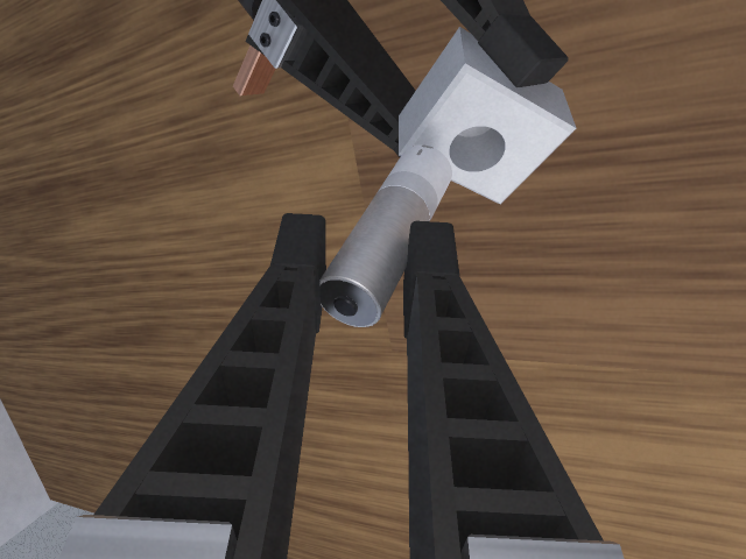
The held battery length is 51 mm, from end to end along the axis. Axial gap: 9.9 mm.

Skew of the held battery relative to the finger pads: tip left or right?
right
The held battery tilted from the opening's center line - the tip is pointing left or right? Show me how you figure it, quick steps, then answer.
Tip at (425, 168)
50 mm back along its center line: (347, 303)
If it were straight, that would be at (433, 328)
The difference has a component of 81.5 px left
At about 4.98 px/mm, that's 81.5 / 4.98 = 16.4 mm
Its rear end leans asin(16.4 / 50) = 19° that way, so its tip points right
So: right
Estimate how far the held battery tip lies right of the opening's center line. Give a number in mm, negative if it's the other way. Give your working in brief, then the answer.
Tip at (425, 168), opening at (477, 149)
Gap along the axis ≈ 9.9 mm
Pushed straight in, it lands at (424, 145)
Its miss has a component of 51.7 px left
Scale that way ≈ 3.74 px/mm
Offset = 51.7 / 3.74 = 13.8 mm
So: -13.8
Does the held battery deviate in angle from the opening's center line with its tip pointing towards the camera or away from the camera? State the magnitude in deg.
away, 8 deg
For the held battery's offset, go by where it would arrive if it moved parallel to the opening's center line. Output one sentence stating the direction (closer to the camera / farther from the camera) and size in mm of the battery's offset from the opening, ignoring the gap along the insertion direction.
The battery is 3.7 mm closer to the camera.
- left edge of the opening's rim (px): (449, 153)
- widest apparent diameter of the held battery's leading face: 55 px
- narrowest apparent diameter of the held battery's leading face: 45 px
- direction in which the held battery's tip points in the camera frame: [0.38, -0.67, 0.64]
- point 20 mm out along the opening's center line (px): (484, 199)
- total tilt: 20 deg
